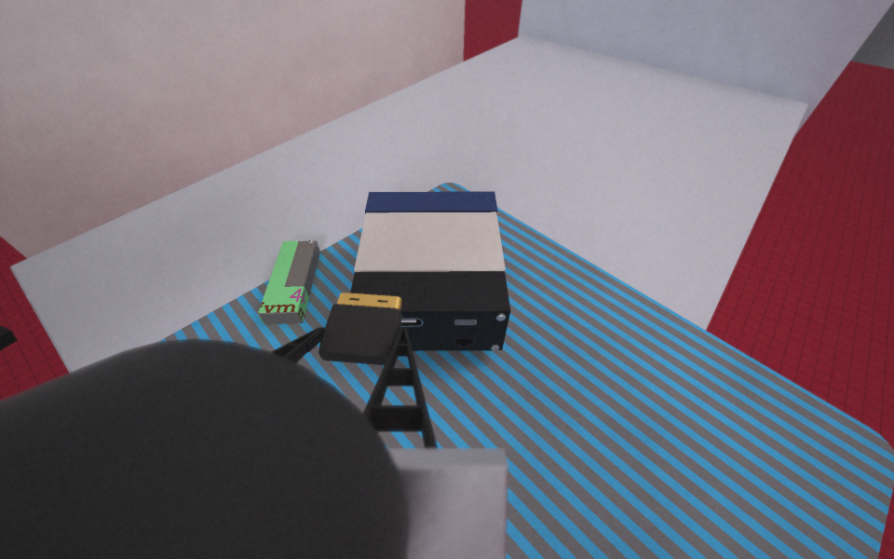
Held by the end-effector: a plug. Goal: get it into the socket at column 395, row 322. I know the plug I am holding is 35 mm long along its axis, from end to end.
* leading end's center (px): [371, 298]
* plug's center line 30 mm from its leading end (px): [357, 349]
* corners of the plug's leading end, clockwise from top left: [338, 292], [401, 296], [402, 304], [341, 299]
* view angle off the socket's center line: 56 deg
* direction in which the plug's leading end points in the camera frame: [0.09, -0.78, 0.62]
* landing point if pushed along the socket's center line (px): [374, 278]
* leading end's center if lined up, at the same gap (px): [393, 341]
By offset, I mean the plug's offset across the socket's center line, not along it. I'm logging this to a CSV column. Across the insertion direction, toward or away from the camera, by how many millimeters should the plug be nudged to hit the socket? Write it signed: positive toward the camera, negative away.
-39.8
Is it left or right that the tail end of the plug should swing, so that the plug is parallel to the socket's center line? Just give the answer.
right
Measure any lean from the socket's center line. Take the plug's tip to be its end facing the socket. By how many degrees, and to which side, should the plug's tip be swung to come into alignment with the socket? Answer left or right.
5 degrees, left
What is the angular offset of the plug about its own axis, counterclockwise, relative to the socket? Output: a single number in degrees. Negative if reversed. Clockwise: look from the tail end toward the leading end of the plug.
0
